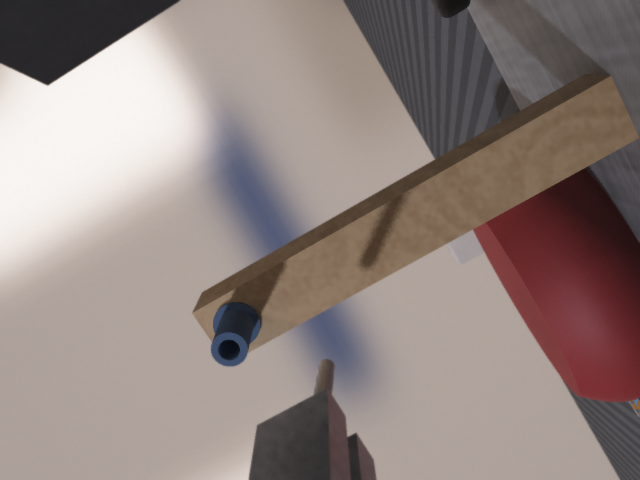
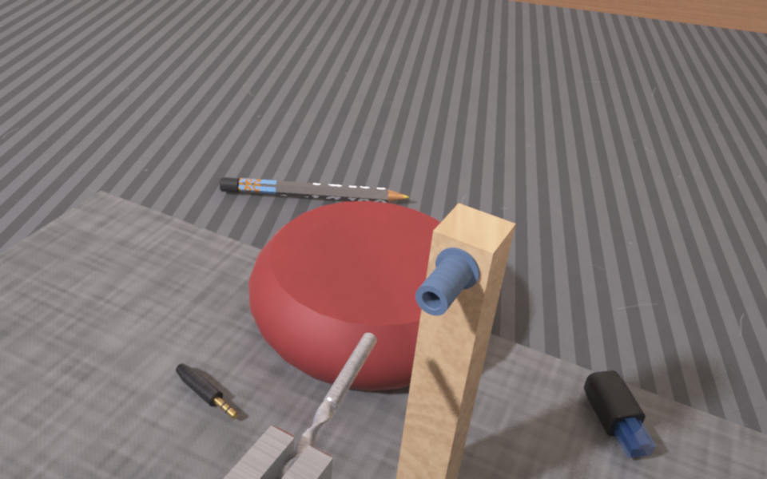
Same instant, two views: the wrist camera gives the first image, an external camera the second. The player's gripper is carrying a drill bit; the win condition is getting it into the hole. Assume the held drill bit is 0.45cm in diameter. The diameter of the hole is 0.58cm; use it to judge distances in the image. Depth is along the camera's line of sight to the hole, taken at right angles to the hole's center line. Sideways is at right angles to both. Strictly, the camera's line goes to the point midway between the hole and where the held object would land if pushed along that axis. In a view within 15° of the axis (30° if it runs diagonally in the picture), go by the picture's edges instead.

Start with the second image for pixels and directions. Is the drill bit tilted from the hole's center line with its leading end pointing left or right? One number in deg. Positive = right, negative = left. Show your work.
Leading end at (370, 337)
30 mm back along its center line: (329, 405)
If it were straight, that would be at (317, 399)
The difference has a component of 13.2 px right
At about 3.61 px/mm, that's 13.2 / 3.61 = 3.7 mm
Its rear end leans asin(3.7 / 30) = 7° that way, so its leading end points left
Answer: -7

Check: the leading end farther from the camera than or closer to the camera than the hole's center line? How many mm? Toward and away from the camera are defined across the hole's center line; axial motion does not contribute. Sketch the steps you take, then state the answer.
The second image: leading end at (370, 337), hole at (431, 300)
The first image: leading end at (326, 366), hole at (229, 349)
Let g be the gap along the axis, d the offset away from the second image's camera, and s the offset to the right in the second image
s ≈ -6.9 mm
In the second image it looks 20.6 mm out along the axis: 0.7 g + 0.72 d + 0.02 s = 20.6
In the first image it looks 26.7 mm across the axis (right is positive): 0.91 d - 0.4 s = 26.7
Solving: g = 2.6 mm, d = 26.3 mm
Answer: 26.3 mm farther
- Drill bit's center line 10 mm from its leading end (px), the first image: (324, 379)
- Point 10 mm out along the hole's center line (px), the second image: (415, 320)
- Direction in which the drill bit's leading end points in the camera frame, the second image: [0.37, -0.53, 0.77]
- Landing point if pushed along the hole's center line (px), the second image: (374, 332)
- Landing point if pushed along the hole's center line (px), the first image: (326, 362)
